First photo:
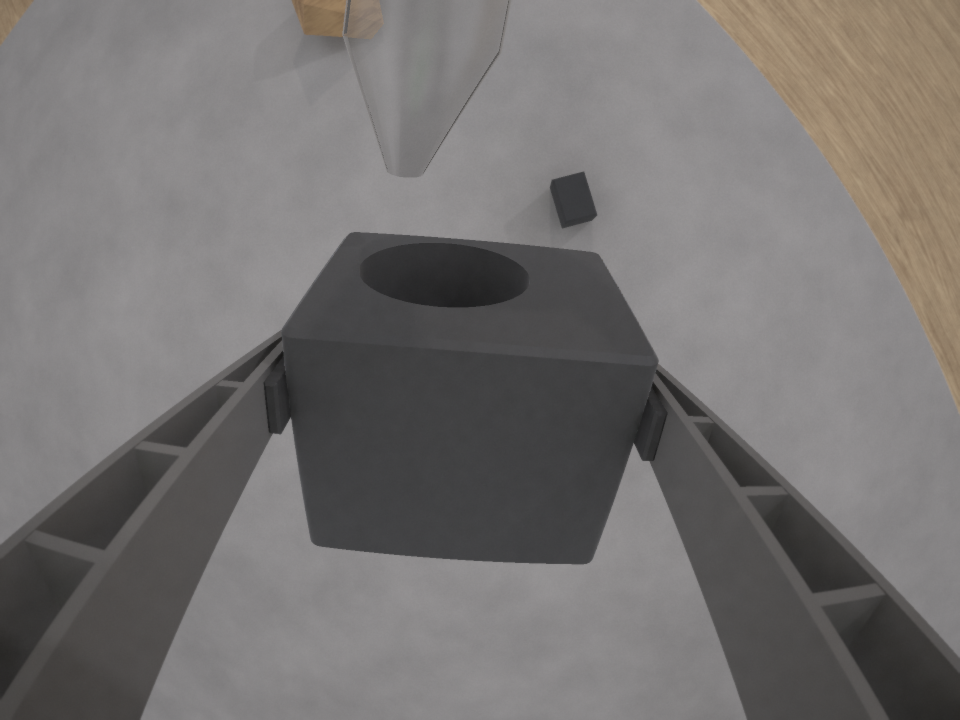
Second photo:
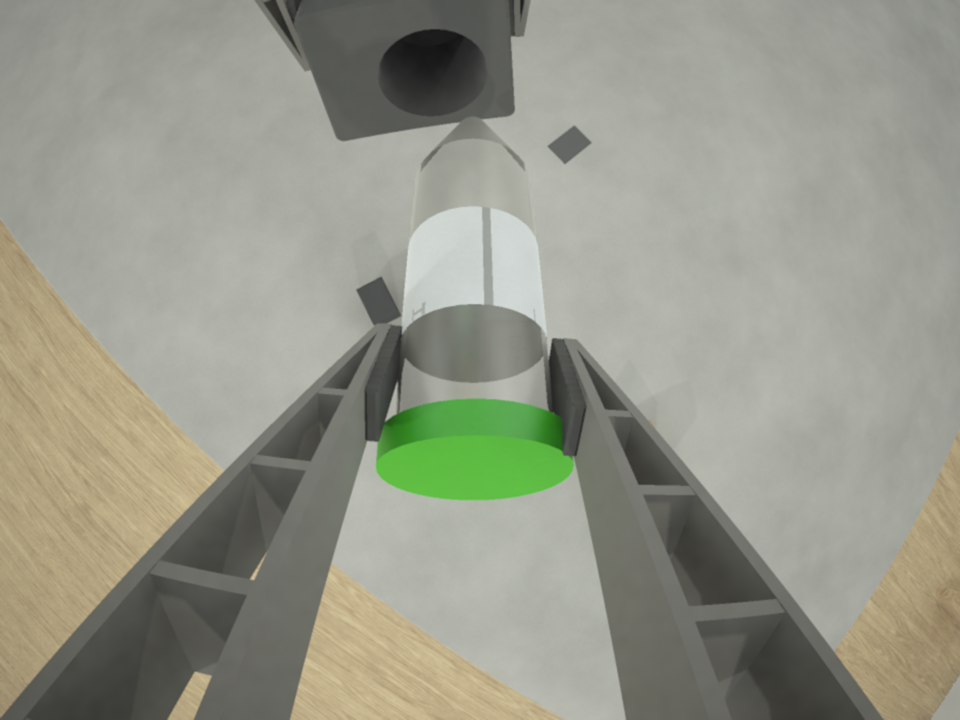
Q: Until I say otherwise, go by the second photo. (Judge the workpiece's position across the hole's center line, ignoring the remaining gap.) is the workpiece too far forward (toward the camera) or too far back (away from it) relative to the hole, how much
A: too far back, 8.0 mm
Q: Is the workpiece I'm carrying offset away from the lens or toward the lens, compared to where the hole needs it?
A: It's offset away from the lens.
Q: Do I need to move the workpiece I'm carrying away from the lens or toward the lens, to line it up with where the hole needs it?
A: I need to move it toward the lens.
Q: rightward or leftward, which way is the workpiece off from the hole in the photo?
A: rightward
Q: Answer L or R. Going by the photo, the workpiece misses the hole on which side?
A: R
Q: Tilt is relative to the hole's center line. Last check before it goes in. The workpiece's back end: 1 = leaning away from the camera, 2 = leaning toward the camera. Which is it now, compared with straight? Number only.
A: 2
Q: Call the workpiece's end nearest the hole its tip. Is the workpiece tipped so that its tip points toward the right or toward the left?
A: Its tip points toward the right.
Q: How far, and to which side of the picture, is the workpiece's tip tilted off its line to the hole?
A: 5° to the right
